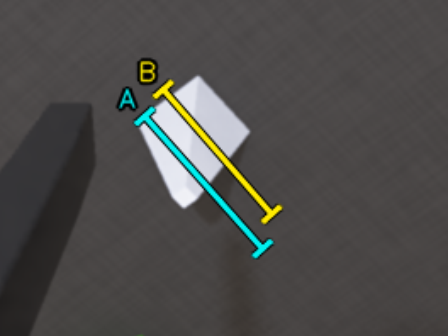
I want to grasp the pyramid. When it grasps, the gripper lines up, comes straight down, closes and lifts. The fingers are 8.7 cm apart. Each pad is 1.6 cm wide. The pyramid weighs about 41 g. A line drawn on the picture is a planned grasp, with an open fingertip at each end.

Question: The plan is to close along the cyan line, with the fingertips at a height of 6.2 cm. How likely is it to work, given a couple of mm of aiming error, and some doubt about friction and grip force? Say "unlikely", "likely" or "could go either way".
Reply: unlikely
